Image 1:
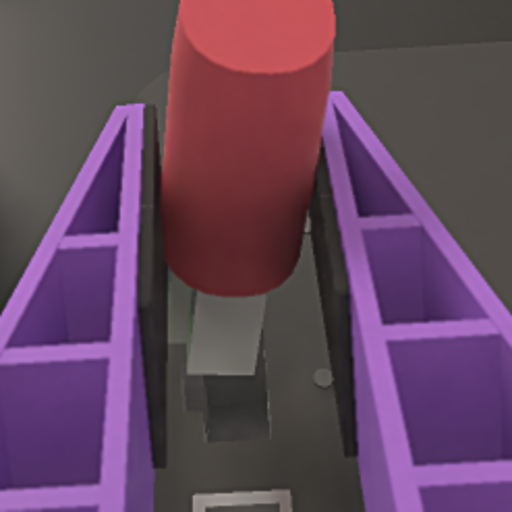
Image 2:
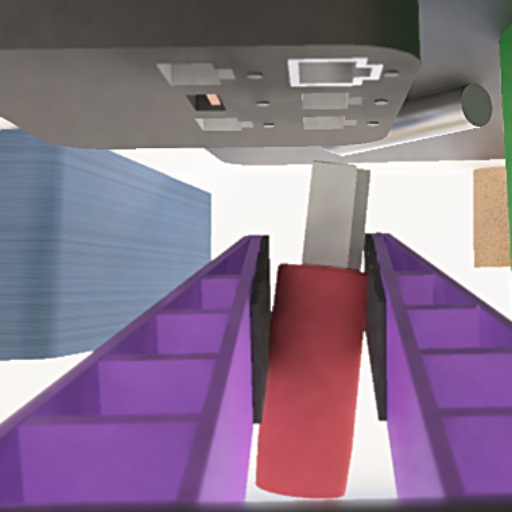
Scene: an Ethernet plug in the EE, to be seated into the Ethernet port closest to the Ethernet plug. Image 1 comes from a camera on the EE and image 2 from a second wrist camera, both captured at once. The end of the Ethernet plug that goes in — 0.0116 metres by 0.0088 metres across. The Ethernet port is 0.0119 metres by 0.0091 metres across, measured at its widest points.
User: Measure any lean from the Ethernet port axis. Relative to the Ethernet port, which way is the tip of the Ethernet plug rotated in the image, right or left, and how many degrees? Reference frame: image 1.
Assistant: Left, 7 degrees
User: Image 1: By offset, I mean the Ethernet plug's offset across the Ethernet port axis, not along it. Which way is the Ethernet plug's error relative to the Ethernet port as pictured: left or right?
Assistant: Left
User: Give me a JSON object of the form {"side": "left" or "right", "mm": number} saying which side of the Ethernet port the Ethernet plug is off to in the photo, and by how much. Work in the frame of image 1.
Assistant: {"side": "left", "mm": 1}
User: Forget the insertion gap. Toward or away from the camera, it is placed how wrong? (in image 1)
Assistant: Too far away from the camera
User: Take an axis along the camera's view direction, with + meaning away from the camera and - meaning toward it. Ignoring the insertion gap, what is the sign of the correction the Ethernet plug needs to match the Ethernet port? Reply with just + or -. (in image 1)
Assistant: -
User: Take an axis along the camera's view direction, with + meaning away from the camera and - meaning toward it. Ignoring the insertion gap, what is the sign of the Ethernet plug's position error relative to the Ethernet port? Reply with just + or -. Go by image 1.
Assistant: +
